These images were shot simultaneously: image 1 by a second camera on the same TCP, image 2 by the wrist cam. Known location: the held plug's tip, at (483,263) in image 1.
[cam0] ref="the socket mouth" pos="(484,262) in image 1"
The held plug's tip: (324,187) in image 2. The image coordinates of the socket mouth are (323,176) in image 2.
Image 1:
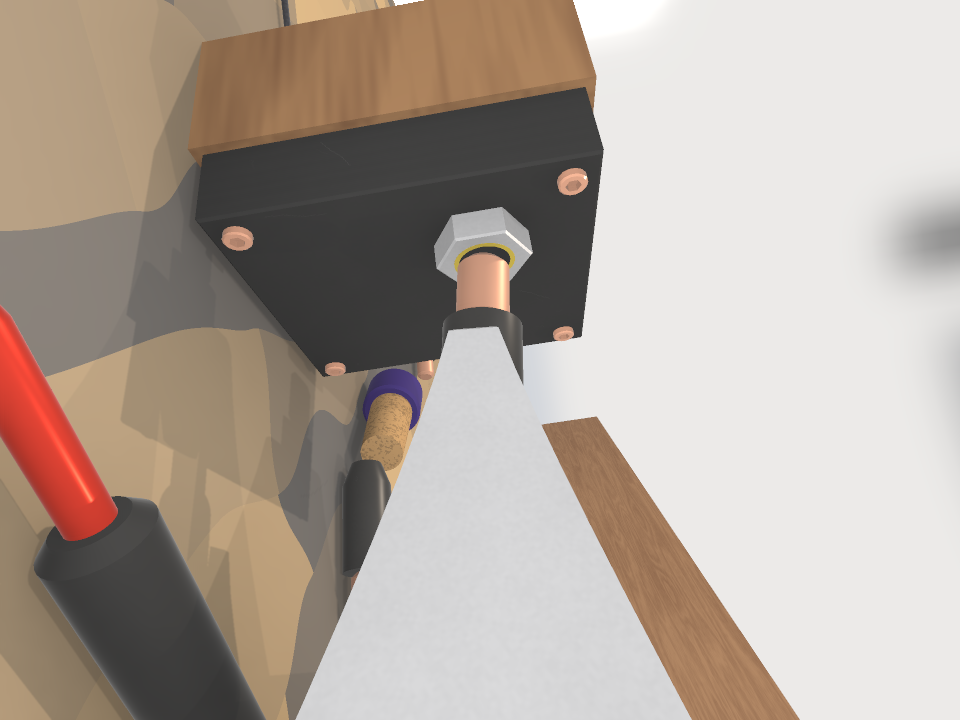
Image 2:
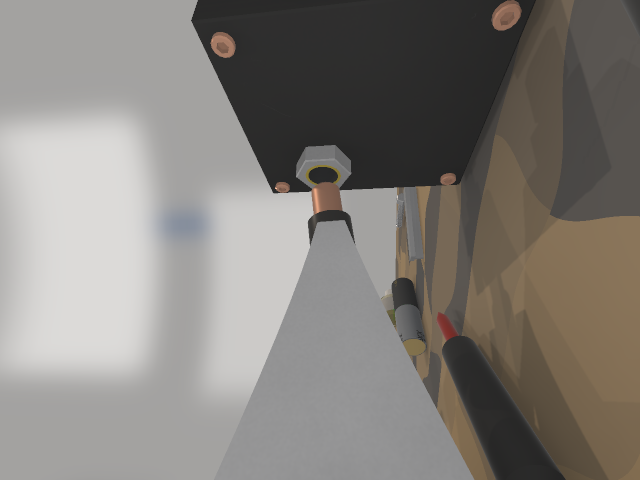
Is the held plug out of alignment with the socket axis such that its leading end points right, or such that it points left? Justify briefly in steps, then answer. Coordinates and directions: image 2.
Leading end at (324,187)
10 mm back along its center line: (328,211)
If it were straight, that would be at (324,212)
The difference has a component of 3.9 px right
At about 2.93 px/mm, that's 3.9 / 2.93 = 1.3 mm
Its tail end leans asin(1.3 / 10) = 7° that way, so its leading end points left
Answer: left
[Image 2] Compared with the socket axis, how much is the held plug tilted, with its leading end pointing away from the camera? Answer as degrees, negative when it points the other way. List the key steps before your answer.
Leading end at (324,187)
10 mm back along its center line: (328,211)
If it were straight, that would be at (324,212)
The difference has a component of 0.5 px toward the camera
At about 1.5 px/mm, that's 0.5 / 1.5 = 0.3 mm
Its tail end leans asin(0.3 / 10) = 2° that way, so its leading end points away from the camera
Answer: +2
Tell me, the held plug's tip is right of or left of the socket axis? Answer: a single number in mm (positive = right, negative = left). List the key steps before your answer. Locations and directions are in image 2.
Leading end at (324,187), socket at (323,176)
Gap along the axis ≈ 2.6 mm
Pushed straight in, it lands at (325,181)
Its miss has a component of 2.1 px right
Scale that way ≈ 2.83 px/mm
Offset = 2.1 / 2.83 = 0.7 mm
Answer: +0.7
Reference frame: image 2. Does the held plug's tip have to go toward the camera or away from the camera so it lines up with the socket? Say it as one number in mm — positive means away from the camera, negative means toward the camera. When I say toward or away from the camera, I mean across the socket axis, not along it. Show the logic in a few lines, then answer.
Image 2: leading end at (324,187), socket at (323,176)
Image 1: leading end at (483,263), socket at (484,262)
Let g be the gap along the axis, d the offset away from image 2's camera, and s the offset to the right in image 2
s ≈ 0.7 mm
In image 2 it looks 4.1 mm out along the axis: 0.8 g + 0.6 d = 4.1
In image 1 it looks 0.1 mm out along the axis: 0.81 g - 0.58 d - 0.08 s = 0.1
Solving: g = 2.6 mm, d = 3.4 mm
Answer: -3.4
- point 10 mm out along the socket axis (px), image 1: (491,304)
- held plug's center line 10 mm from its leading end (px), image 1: (482,308)
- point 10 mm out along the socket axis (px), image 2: (322,200)
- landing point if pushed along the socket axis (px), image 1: (481,252)
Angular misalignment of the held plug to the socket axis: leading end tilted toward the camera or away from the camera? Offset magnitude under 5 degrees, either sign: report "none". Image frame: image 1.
none
